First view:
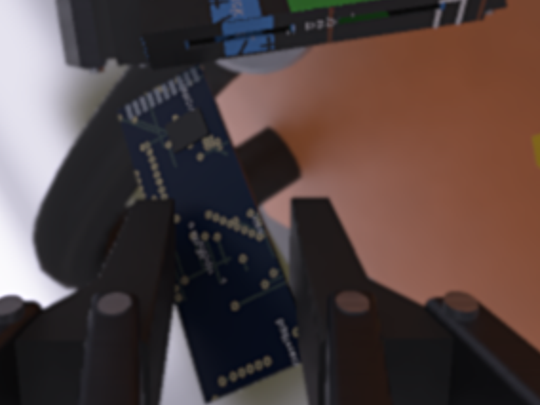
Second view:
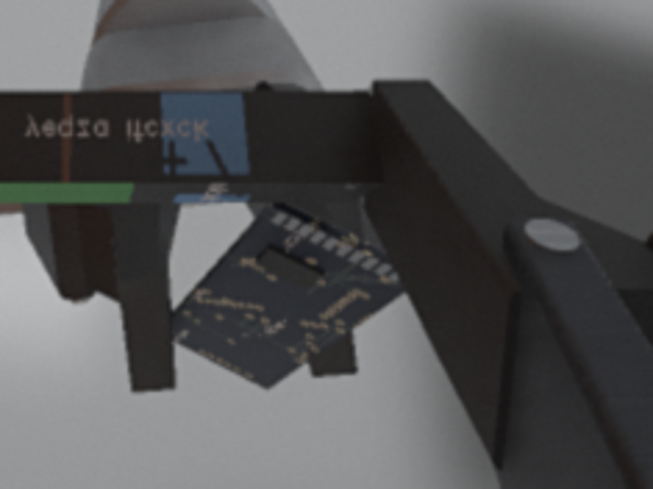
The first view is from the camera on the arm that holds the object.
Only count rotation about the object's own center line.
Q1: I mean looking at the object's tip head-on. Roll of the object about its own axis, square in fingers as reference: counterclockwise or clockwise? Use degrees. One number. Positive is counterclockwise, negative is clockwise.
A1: -25
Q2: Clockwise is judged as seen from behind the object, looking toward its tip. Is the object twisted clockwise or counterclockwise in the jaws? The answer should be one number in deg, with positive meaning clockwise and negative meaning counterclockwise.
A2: -25
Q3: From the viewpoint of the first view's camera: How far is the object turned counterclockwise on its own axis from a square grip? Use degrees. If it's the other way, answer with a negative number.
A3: 25
